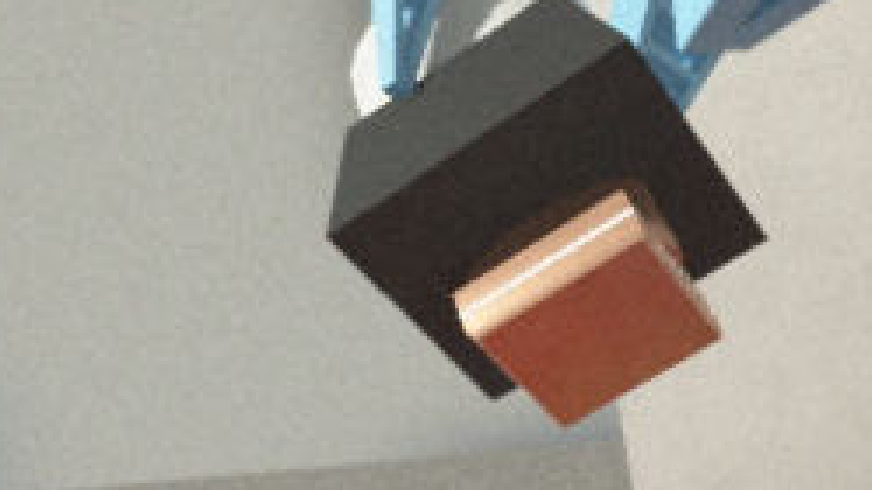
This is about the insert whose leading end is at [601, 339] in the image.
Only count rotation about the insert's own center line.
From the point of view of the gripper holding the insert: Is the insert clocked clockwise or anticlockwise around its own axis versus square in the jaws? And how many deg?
15 degrees anticlockwise
